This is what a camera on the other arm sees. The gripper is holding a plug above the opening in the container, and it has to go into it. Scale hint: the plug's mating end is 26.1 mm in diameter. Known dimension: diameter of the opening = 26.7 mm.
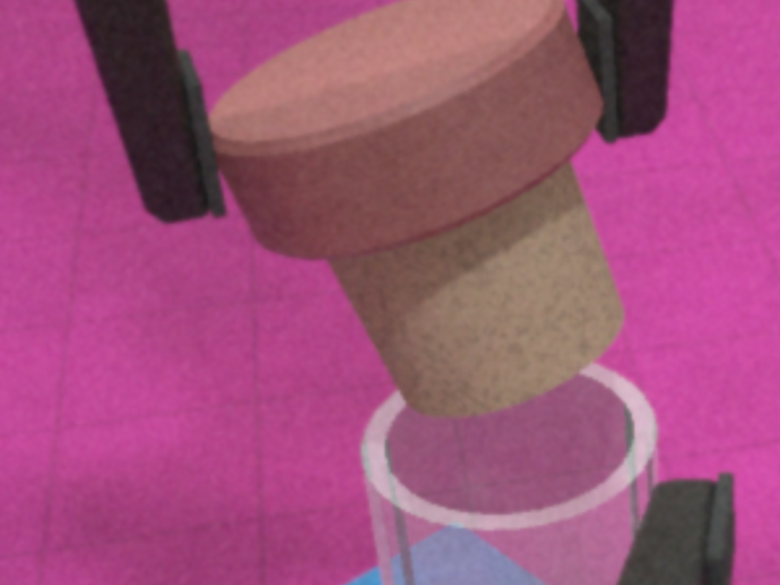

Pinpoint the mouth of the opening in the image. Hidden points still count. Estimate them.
(510, 435)
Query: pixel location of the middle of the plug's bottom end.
(513, 349)
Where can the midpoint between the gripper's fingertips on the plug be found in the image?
(414, 162)
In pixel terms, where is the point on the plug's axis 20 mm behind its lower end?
(438, 183)
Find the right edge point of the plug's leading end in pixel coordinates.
(623, 309)
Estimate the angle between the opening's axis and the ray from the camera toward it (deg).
53 degrees
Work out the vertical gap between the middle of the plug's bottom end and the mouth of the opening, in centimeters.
1.05 cm
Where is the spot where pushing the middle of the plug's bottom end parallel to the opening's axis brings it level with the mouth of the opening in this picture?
(520, 429)
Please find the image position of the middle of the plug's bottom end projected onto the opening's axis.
(502, 355)
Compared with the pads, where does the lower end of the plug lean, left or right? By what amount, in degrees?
Right, 14 degrees
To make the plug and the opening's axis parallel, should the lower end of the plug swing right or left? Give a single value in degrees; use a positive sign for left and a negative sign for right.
17
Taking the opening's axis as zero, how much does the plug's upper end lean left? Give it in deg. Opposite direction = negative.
17
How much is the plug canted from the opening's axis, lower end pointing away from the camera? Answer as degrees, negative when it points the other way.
-8
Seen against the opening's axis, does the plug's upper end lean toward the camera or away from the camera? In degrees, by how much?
Away, 8 degrees
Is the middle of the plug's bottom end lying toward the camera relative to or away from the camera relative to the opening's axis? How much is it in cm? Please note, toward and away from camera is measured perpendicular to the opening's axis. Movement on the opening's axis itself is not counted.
Away, 0.10 cm
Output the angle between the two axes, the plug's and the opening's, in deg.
19 degrees
